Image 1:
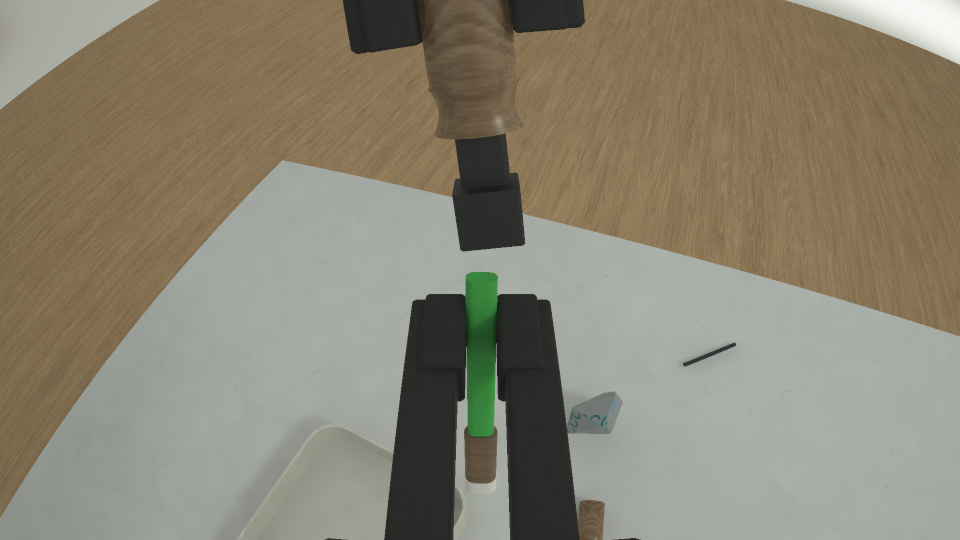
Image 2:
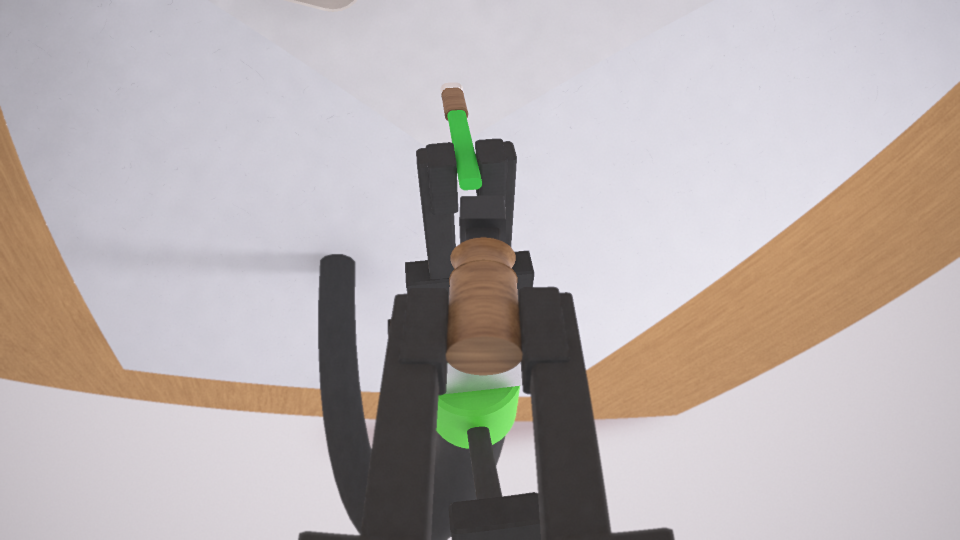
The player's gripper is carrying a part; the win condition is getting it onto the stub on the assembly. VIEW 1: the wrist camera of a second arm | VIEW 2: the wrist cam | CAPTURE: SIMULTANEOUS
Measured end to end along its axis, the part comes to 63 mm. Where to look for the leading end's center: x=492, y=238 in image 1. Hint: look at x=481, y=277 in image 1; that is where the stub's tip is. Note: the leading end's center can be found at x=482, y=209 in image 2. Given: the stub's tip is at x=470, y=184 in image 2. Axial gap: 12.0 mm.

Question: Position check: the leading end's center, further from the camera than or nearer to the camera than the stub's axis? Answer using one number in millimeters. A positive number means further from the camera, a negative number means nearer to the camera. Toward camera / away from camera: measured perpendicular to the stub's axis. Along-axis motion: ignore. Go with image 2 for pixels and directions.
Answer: +2.9
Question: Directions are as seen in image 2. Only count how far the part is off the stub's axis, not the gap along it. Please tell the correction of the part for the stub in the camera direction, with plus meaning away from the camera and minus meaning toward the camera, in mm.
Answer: -2.9 mm
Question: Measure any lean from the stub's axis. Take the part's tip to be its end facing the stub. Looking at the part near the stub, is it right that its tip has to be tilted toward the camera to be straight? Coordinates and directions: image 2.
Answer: Yes
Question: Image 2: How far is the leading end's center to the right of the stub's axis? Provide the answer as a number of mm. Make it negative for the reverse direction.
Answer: +2.1
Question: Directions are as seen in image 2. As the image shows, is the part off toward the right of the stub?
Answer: Yes
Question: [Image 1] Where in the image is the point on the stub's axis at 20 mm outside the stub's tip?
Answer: x=481, y=201
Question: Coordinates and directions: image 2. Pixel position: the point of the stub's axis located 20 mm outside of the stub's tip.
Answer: x=477, y=218
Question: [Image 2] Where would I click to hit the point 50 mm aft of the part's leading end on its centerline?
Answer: x=483, y=317
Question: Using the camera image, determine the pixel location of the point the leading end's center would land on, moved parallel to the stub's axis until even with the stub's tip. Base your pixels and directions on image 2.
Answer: x=478, y=189
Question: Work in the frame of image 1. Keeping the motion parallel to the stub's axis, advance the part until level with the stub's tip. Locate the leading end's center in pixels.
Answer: x=492, y=282
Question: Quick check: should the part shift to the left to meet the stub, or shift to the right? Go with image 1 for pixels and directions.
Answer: It should shift to the left.
